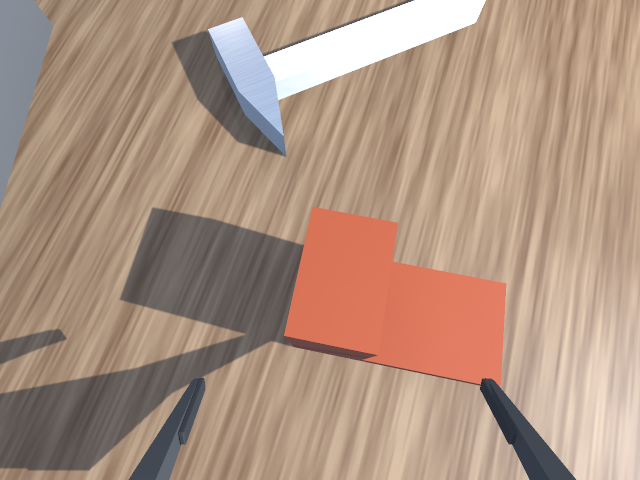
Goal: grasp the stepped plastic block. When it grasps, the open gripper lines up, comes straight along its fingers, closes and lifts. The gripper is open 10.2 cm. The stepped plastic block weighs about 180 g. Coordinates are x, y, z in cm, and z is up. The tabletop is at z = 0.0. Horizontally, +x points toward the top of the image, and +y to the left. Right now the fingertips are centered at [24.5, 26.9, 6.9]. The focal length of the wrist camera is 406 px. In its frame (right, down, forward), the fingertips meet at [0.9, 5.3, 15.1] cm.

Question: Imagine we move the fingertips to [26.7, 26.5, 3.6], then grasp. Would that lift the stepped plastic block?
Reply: Yes.
